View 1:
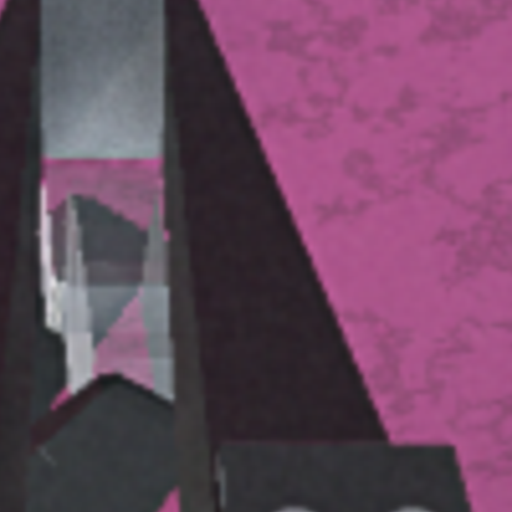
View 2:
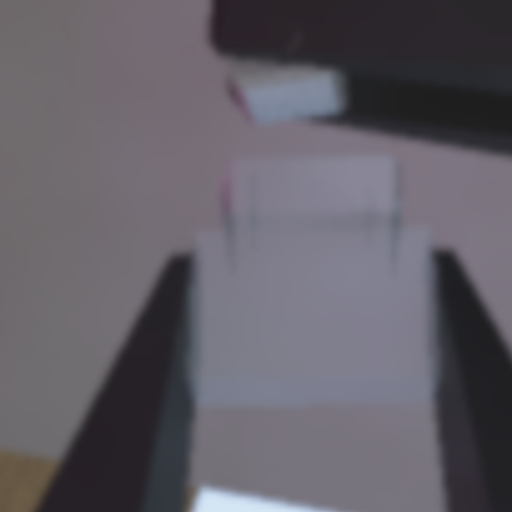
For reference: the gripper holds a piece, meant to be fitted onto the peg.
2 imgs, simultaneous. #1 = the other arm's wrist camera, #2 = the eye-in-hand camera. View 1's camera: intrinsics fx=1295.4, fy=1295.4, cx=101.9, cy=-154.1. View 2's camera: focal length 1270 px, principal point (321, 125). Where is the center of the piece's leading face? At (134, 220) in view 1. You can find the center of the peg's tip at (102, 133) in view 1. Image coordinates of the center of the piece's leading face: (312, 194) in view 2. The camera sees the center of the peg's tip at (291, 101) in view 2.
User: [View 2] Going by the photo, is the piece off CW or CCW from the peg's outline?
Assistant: It's off 6° CW.
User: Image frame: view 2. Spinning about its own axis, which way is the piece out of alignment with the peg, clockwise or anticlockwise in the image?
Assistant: It's out clockwise.
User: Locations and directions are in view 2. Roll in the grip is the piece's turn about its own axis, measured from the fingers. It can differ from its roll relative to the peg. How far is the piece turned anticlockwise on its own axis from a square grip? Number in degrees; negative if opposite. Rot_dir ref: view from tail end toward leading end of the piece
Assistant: 0
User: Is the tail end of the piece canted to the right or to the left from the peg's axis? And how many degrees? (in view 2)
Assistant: left, 6 degrees
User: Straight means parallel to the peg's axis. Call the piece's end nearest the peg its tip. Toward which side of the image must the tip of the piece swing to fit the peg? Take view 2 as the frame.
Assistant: Left
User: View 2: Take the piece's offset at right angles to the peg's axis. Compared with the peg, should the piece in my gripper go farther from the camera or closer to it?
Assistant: It should go closer to the camera.
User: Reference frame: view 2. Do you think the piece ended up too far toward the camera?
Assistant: No
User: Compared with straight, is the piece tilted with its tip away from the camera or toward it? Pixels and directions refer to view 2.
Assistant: It's tilted with its tip away from the camera.
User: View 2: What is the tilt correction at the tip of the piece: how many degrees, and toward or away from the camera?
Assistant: 6° toward the camera
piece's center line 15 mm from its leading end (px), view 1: (122, 301)
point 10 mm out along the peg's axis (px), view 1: (102, 195)
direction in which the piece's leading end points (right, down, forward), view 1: [0.11, -0.91, -0.40]
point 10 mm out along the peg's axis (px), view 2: (299, 162)
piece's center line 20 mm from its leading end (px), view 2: (313, 320)
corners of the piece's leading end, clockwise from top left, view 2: (224, 156), (399, 154), (390, 227), (234, 229)
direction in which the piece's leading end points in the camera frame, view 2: [-0.01, -0.87, 0.49]
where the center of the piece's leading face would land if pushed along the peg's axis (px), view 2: (302, 112)
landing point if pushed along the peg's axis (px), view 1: (135, 137)
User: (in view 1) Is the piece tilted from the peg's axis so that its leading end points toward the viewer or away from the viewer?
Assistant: toward
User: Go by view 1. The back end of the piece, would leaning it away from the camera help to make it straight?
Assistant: No
